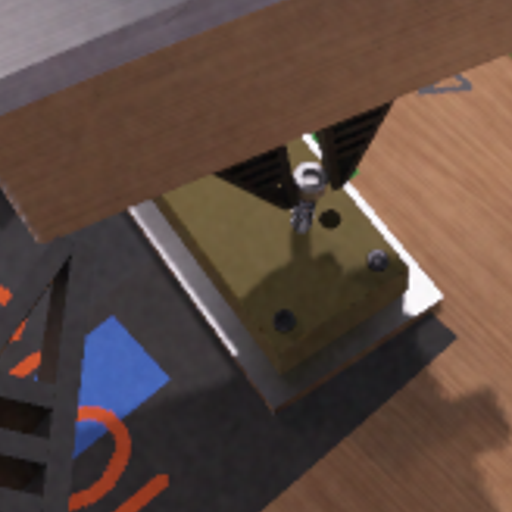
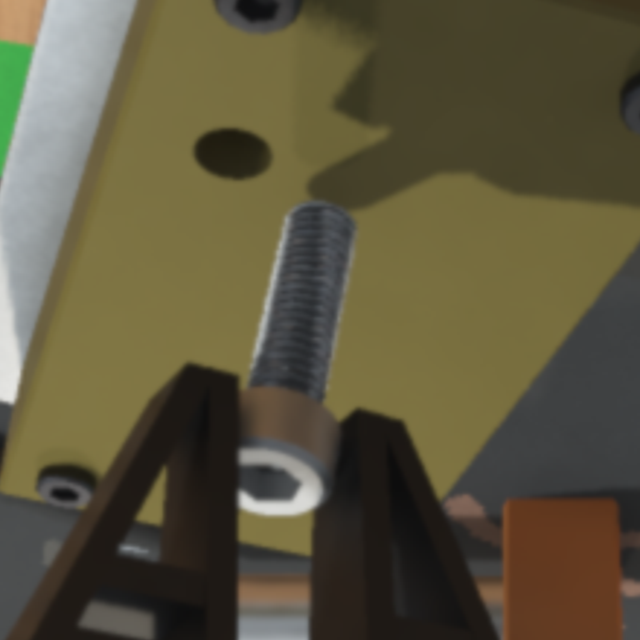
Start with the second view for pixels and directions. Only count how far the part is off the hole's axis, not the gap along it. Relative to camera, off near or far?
Far
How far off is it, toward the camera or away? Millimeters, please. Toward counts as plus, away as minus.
-3 mm
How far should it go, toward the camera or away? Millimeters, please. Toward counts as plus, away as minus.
+3 mm
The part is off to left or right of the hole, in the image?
Right
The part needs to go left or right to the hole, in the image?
Left
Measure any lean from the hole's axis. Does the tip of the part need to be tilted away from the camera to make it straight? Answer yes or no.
no
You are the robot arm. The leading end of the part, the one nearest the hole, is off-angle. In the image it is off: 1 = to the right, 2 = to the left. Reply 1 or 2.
1
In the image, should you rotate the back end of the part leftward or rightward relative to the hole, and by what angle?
Rightward, 6°
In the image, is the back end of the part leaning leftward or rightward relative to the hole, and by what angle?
Leftward, 6°
